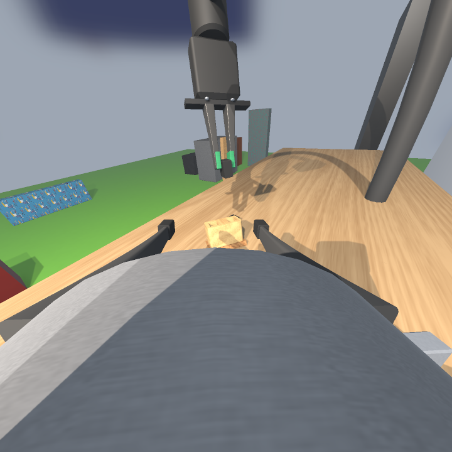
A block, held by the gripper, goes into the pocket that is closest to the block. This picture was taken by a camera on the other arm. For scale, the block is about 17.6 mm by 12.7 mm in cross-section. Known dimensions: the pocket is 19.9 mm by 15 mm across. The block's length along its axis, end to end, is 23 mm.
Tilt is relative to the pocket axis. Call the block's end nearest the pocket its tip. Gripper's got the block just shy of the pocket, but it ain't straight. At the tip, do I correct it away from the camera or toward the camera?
Toward
